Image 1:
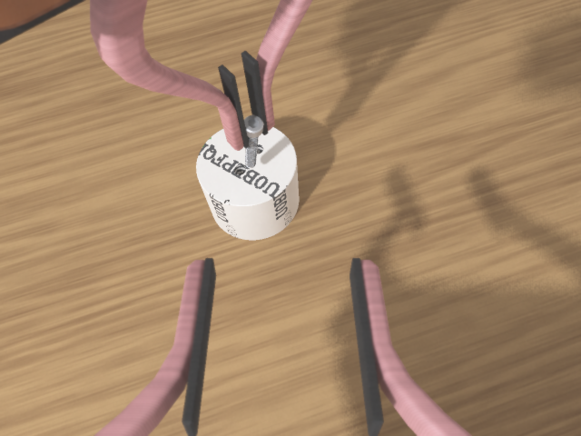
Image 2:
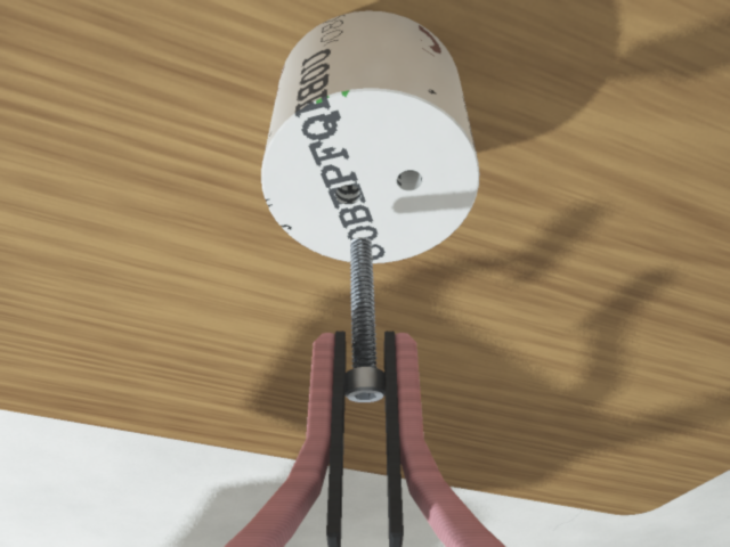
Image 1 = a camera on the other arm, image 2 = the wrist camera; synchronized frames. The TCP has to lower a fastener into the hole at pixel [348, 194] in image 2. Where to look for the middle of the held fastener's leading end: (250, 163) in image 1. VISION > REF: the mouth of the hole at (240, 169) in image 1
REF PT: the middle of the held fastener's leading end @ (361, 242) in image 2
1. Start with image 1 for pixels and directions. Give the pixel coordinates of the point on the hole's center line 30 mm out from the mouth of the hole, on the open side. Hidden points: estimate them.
(227, 117)
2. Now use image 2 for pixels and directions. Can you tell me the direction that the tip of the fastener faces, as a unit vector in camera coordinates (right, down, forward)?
[-0.03, -0.85, 0.52]
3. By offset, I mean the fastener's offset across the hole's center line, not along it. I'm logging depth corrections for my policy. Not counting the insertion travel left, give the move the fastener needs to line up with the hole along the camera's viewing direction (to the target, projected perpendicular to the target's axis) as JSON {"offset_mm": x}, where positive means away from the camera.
{"offset_mm": -4.8}
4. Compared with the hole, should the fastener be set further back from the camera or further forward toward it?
Further forward
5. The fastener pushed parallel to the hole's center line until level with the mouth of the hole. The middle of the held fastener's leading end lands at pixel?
(361, 215)
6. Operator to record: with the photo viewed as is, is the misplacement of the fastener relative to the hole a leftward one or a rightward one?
Rightward
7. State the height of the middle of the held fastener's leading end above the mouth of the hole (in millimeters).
7.3
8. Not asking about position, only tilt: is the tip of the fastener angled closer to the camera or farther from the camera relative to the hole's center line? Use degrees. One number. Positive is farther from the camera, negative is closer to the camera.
-12
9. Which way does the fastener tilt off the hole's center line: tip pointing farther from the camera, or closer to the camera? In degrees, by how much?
12° closer
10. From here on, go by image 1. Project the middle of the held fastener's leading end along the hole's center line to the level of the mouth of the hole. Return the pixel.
(252, 174)
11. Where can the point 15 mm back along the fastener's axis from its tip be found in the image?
(251, 143)
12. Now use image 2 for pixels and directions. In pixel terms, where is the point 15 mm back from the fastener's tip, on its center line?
(363, 318)
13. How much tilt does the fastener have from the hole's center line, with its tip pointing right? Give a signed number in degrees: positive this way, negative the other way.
-2
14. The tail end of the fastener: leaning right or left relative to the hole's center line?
Right
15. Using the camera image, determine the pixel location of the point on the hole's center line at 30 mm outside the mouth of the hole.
(344, 326)
